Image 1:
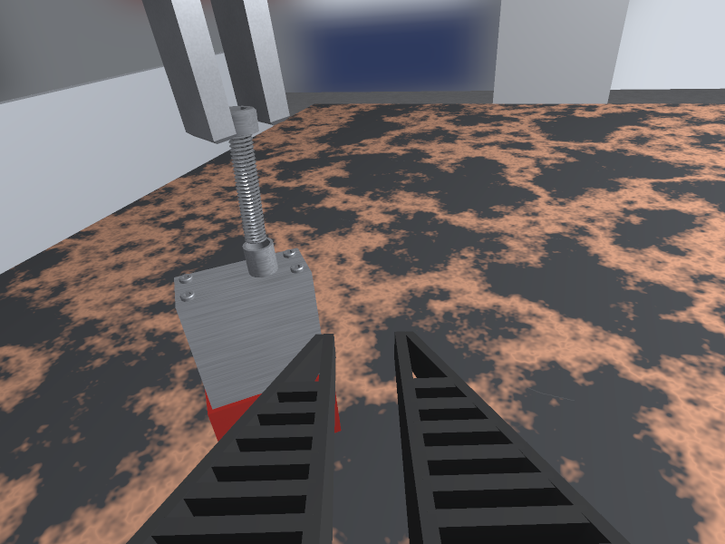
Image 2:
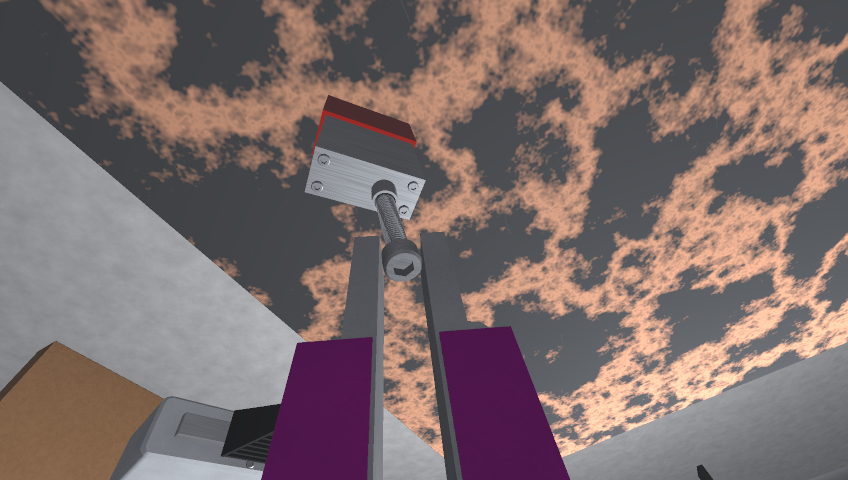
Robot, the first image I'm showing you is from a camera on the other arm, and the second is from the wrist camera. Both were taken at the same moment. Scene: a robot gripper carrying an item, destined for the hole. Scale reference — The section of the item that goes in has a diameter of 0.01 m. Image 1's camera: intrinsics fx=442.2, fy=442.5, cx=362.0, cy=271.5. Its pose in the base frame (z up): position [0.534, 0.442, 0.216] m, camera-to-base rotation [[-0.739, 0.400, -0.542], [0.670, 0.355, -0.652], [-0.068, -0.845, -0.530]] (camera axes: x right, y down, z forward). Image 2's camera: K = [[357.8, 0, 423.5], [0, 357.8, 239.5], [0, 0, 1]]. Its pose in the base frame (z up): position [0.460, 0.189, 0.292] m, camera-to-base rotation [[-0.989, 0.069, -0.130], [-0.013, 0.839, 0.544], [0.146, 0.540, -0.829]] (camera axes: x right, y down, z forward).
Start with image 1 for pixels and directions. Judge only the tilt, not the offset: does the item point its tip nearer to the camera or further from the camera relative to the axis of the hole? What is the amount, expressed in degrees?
2° nearer
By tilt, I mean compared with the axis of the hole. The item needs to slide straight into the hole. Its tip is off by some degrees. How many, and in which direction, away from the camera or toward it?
2 degrees, toward the camera.
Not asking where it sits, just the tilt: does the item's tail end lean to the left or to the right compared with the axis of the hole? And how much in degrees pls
3° right
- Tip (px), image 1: (255, 239)
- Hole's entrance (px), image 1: (257, 243)
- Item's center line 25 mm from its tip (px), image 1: (247, 186)
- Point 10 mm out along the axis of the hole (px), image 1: (253, 224)
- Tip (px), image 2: (385, 202)
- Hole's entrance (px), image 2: (385, 202)
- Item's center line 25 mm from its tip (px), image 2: (392, 226)
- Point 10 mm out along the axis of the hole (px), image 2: (386, 211)
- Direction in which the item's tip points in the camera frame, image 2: [-0.21, -0.53, 0.82]
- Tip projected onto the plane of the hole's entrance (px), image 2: (385, 201)
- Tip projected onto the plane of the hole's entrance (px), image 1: (256, 243)
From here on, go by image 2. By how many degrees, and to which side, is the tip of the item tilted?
4° to the left
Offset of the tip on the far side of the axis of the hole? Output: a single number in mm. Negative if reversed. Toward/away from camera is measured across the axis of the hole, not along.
-0.9
